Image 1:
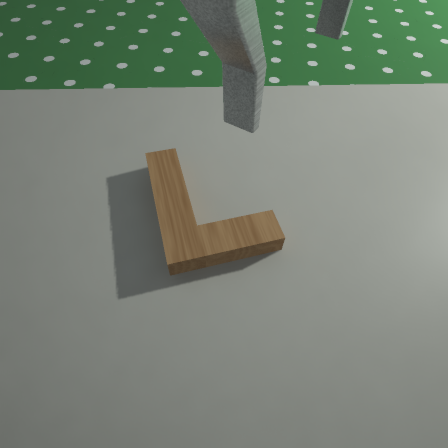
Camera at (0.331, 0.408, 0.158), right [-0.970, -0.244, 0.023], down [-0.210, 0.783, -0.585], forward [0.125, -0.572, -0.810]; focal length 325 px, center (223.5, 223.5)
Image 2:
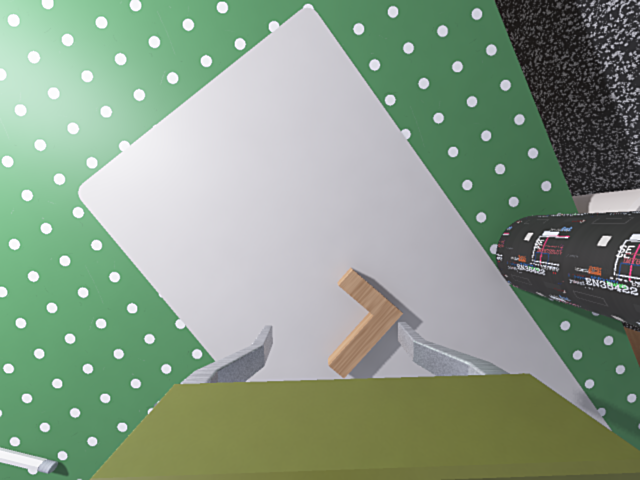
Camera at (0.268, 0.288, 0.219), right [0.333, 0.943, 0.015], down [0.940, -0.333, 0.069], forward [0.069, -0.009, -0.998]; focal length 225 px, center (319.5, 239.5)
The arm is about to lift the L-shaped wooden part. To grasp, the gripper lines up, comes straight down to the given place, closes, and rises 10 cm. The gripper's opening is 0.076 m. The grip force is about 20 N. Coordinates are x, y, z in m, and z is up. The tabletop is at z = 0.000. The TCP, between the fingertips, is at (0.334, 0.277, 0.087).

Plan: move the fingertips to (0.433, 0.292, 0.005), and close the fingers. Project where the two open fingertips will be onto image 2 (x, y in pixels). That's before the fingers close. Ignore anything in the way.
(337, 380) and (413, 378)

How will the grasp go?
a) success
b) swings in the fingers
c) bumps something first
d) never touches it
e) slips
d
